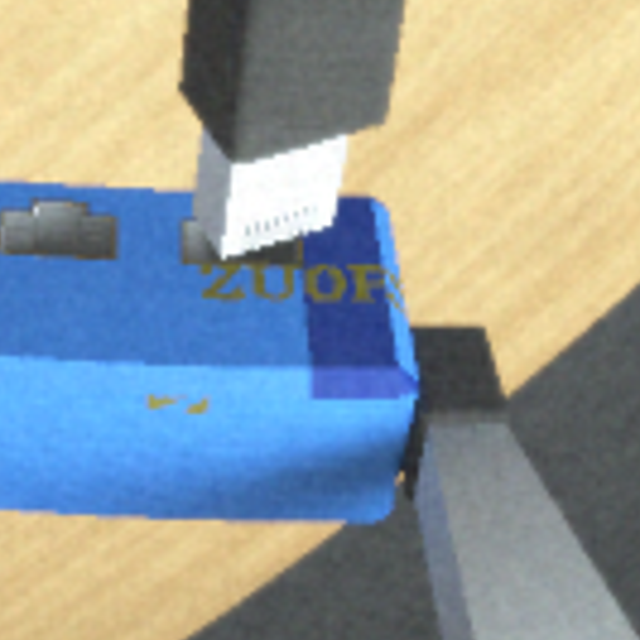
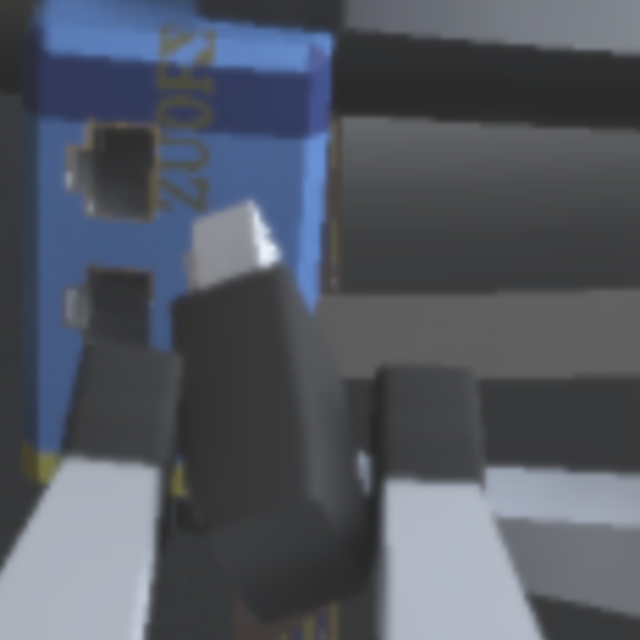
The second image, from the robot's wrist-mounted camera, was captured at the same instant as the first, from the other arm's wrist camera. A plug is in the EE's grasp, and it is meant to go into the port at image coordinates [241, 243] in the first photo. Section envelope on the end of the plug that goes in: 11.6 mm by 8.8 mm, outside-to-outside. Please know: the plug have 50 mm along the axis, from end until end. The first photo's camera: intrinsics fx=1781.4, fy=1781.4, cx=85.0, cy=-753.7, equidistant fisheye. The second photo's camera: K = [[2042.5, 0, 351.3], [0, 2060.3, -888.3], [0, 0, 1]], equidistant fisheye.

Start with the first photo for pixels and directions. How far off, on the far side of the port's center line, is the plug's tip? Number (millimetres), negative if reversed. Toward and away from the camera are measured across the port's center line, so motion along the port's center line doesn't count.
-13.9

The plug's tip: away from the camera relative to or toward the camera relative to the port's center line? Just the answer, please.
Toward

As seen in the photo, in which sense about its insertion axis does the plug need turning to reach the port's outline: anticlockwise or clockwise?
clockwise

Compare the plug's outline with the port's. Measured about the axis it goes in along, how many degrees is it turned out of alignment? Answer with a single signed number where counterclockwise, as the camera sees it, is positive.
+25 degrees

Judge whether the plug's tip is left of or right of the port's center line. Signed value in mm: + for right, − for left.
1.7

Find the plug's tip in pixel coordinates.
(261, 220)

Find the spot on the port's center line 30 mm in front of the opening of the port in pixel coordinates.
(267, 13)

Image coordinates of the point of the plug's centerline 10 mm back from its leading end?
(272, 147)

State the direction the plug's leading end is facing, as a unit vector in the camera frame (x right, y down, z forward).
[-0.05, 0.97, 0.25]

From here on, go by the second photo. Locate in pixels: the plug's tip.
(243, 251)

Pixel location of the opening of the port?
(121, 172)

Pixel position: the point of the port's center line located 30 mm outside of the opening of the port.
(90, 325)

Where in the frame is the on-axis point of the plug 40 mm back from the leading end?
(277, 492)

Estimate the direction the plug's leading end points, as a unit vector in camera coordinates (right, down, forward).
[-0.12, -0.03, 0.99]

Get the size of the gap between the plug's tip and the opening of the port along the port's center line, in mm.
14.5 mm

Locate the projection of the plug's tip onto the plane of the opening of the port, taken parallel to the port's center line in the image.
(249, 181)

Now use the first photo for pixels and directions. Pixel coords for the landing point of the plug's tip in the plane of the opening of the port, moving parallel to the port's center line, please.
(247, 328)

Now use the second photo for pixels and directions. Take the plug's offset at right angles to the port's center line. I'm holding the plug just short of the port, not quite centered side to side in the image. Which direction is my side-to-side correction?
Leftward.

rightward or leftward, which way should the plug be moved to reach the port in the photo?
leftward
